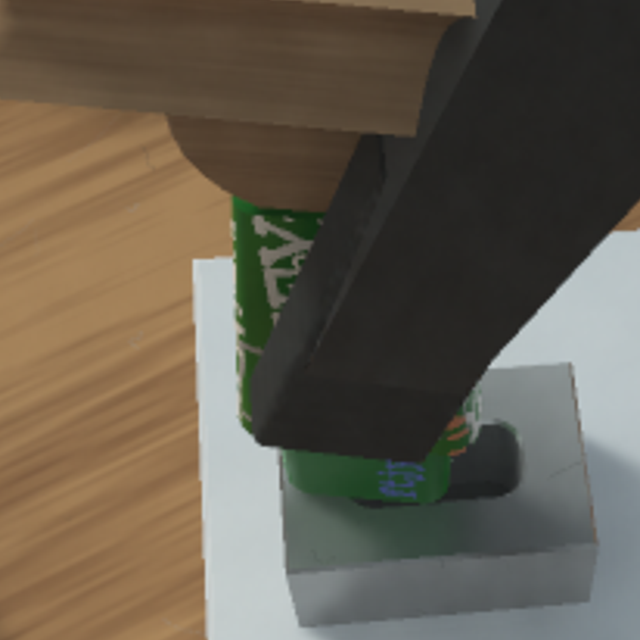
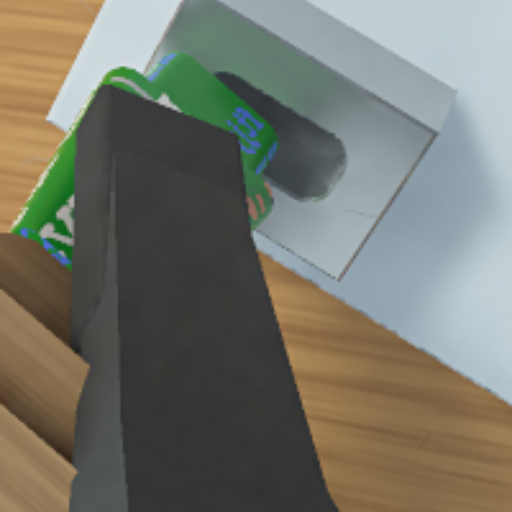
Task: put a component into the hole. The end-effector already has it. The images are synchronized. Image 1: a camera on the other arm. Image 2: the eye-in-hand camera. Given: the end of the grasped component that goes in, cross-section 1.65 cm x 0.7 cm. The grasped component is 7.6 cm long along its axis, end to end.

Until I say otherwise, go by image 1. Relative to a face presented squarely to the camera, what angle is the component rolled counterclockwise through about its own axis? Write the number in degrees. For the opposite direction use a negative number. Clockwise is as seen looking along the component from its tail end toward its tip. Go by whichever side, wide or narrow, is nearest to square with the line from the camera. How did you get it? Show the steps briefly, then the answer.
Across its tip, its midline runs from [293, 463] to [446, 476]
Square to the camera, that would run from [293, 479] to [445, 459]
So it's rolled about 14° clockwise
Final answer: -14
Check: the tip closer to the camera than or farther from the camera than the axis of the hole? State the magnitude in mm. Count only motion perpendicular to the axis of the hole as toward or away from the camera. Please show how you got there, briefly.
Image 1: tip at [370, 469], hole at [433, 462]
Image 2: tip at [214, 110], hole at [265, 137]
Let g be the gap along the axis, d the offset away from image 1's camera, and s the offset to the right in image 1
s ≈ -6.5 mm
In image 1 it looks -0.5 mm out along the axis: 0.49 g + 0.87 d + 0.04 s = -0.5
In image 2 it looks 0.8 mm out along the axis: 0.44 g - 0.9 d - 0.05 s = 0.8
Solving: g = 0.2 mm, d = -0.4 mm
Final answer: 0.4 mm closer
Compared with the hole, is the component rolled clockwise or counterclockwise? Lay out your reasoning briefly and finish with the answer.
Across its tip, its midline runs from [293, 463] to [446, 476]
Matched to the hole, that would run from [293, 476] to [446, 463]
So it's rolled about 11° clockwise
Final answer: clockwise
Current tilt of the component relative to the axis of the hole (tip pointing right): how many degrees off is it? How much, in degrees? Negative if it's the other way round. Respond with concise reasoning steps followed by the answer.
Tip at [370, 469]
50 mm back along its center line: [323, 143]
If it were straight, that would be at [327, 127]
The difference has a component of 5.0 px left
At about 13.99 px/mm, that's 5.0 / 13.99 = 0.4 mm
Its tail end leans asin(0.4 / 50) = 0° that way
Final answer: 0
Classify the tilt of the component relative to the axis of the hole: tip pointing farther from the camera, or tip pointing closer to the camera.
farther
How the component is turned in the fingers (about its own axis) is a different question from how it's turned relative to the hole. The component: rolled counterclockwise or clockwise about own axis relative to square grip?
clockwise
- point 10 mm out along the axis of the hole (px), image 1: [431, 411]
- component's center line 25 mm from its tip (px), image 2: [140, 202]
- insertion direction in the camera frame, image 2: [0.33, -0.42, 0.84]
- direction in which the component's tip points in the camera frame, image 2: [0.35, -0.44, 0.83]
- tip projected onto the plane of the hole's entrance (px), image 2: [214, 110]
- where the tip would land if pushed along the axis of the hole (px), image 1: [370, 470]
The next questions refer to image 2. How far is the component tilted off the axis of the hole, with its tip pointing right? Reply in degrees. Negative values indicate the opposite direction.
1
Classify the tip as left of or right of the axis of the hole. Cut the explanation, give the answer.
left
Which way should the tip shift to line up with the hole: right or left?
right
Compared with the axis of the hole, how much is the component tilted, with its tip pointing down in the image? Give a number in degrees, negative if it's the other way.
-1
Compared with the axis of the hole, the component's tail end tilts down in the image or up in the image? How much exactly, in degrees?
1° down
